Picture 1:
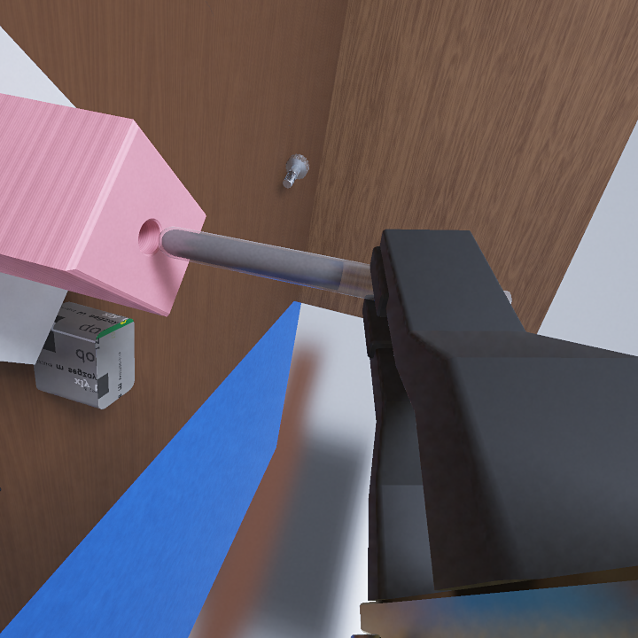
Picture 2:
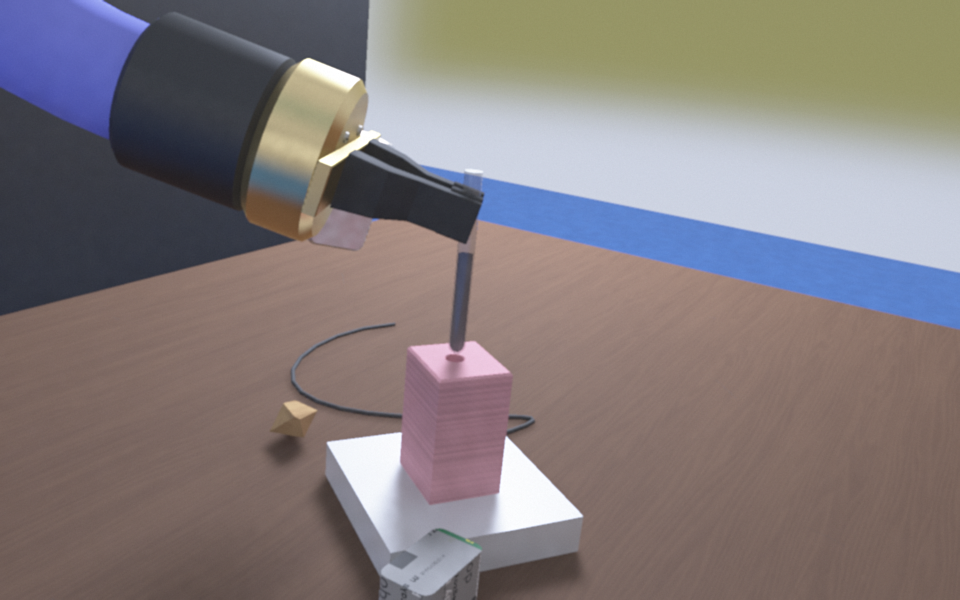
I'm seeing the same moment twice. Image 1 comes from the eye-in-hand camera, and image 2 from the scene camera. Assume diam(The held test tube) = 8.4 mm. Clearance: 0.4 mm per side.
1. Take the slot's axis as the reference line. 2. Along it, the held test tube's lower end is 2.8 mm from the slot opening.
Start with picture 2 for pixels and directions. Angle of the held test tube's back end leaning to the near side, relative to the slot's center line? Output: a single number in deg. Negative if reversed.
-2

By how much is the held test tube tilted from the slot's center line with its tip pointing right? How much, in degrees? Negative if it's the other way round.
0

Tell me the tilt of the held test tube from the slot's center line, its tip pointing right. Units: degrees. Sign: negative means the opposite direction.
0

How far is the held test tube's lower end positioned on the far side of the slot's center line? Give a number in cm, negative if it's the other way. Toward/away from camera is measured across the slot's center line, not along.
0.0
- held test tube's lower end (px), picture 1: [161, 239]
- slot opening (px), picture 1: [151, 237]
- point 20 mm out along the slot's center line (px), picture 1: [220, 254]
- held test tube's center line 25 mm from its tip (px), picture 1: [248, 257]
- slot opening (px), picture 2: [455, 358]
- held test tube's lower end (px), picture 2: [456, 352]
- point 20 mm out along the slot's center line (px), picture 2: [458, 319]
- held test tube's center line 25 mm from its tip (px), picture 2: [460, 303]
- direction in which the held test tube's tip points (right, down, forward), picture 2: [-0.10, 0.95, 0.28]
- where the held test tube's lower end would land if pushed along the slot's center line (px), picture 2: [455, 358]
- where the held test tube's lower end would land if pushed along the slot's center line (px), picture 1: [152, 237]

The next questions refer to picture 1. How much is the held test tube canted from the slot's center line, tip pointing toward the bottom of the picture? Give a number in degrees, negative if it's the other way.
2

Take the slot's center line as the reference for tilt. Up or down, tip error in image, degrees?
Down 2°

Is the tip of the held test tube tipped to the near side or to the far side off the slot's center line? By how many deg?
far side, 1 deg
